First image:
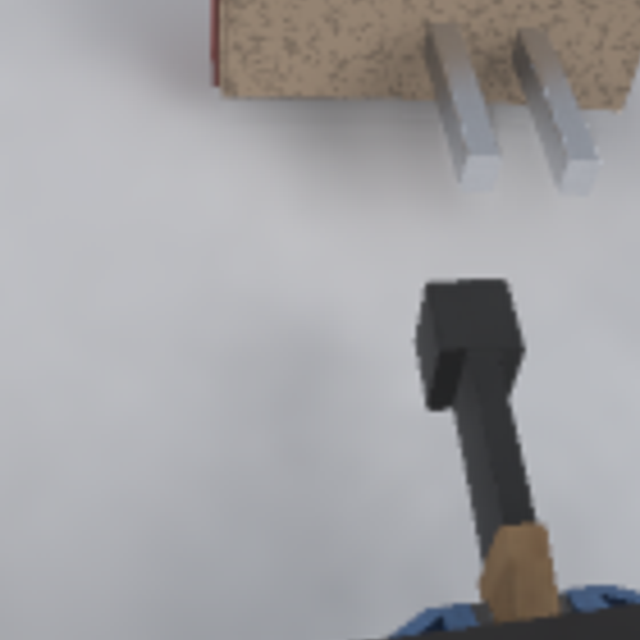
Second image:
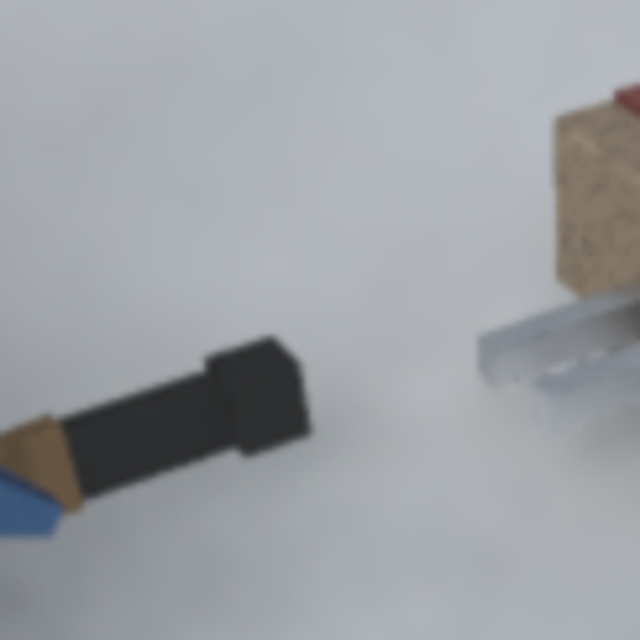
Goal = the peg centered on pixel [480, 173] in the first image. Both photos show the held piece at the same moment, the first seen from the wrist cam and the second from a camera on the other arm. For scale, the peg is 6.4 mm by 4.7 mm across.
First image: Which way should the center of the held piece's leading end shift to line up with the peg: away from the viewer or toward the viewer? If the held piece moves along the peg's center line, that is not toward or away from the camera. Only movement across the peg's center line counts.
Away
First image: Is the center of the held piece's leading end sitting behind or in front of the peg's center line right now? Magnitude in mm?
In front, 4.1 mm
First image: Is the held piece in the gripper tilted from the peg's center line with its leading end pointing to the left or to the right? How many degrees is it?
0°
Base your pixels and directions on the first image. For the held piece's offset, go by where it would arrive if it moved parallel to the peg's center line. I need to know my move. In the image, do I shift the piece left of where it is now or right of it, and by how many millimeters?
Right of it, 6.5 mm
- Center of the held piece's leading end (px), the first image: (459, 310)
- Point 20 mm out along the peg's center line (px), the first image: (512, 288)
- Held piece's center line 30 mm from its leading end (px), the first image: (509, 546)
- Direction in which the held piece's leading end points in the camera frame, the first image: [-0.08, -0.88, 0.46]
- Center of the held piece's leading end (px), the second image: (292, 385)
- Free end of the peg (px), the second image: (485, 362)
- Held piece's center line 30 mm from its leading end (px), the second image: (74, 459)
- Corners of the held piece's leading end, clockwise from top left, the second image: (271, 332), (301, 361), (314, 437), (284, 406)
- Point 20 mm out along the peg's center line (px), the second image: (352, 410)
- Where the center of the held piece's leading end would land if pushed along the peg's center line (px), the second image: (457, 328)
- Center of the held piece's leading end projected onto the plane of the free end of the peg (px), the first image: (425, 163)
